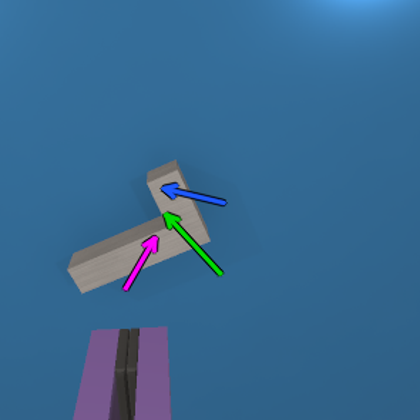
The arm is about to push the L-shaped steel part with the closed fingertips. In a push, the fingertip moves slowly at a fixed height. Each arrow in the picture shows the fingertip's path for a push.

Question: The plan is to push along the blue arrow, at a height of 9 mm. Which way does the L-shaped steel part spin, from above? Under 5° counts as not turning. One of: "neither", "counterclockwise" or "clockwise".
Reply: counterclockwise
